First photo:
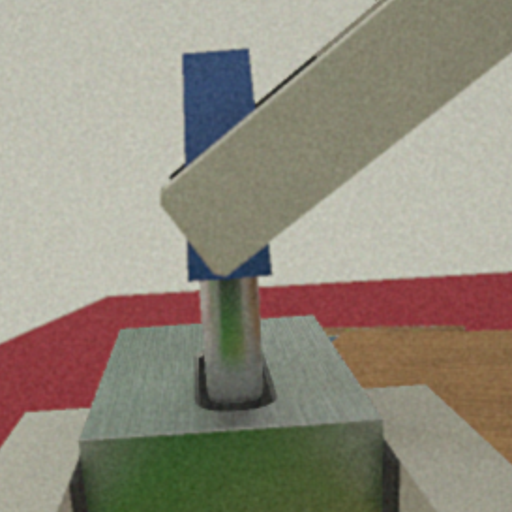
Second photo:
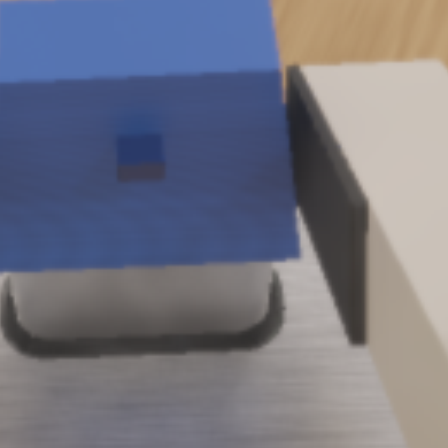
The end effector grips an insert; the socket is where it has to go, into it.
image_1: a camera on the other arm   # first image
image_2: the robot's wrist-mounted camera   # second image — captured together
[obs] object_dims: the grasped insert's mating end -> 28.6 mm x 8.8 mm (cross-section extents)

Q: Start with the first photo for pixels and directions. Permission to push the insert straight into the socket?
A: Yes. It's lined up and straight, so guide it straight in.
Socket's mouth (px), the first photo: (231, 374)
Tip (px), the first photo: (231, 373)
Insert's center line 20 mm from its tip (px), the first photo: (224, 257)
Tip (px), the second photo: (141, 301)
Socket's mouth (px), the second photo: (141, 302)
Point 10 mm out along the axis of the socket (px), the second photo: (140, 260)
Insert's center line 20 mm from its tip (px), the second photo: (139, 212)
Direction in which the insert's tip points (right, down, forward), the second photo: [0.06, 0.64, 0.76]
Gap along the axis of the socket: 0 mm
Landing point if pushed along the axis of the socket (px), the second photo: (141, 302)
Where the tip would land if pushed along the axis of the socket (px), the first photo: (231, 374)
